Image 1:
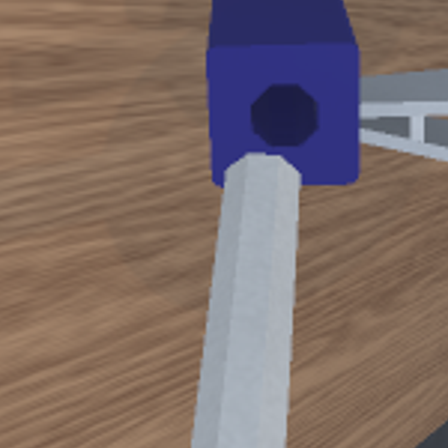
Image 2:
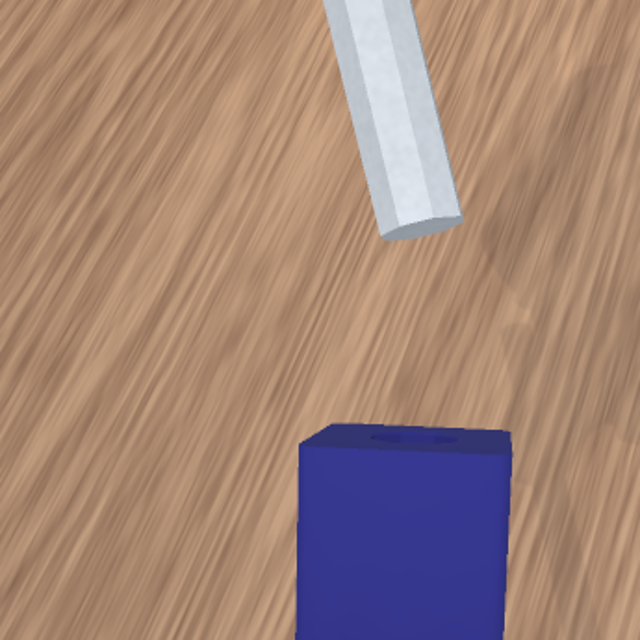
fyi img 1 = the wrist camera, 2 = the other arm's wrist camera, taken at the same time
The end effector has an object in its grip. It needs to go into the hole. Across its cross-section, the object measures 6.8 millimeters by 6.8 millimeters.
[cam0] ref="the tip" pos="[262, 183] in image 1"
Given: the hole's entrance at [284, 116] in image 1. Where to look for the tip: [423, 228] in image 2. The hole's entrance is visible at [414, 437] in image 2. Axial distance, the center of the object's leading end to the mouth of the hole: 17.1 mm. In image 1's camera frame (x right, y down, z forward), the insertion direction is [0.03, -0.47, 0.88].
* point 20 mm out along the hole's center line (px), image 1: [291, 194]
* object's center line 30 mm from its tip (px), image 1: [239, 445]
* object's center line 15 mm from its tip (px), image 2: [379, 48]
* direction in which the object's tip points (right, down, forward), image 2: [0.23, 0.97, 0.06]
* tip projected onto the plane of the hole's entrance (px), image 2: [416, 433]
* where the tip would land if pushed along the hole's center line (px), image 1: [260, 118]
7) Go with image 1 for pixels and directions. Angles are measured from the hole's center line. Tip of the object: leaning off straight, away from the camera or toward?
Toward
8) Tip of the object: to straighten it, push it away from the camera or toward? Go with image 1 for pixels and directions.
Away
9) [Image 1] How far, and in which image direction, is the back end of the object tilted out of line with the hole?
5° to the left
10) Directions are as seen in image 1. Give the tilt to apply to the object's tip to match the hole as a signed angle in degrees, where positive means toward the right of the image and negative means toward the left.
-5°
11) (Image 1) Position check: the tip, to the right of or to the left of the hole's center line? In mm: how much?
left, 2.5 mm
